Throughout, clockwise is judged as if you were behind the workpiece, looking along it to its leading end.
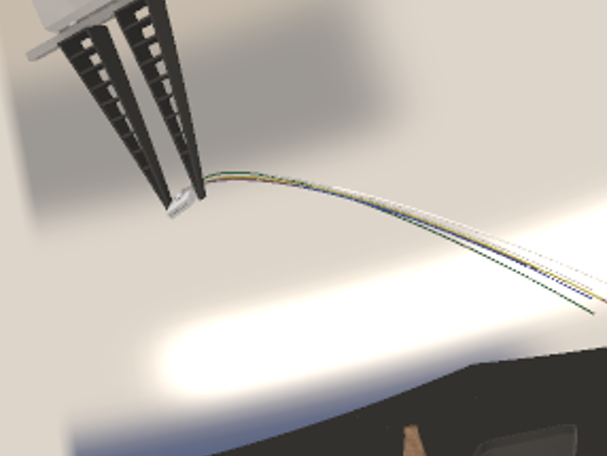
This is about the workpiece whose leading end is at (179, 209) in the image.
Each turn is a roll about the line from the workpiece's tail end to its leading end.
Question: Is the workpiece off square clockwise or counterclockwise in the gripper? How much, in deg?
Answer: Clockwise, 16°
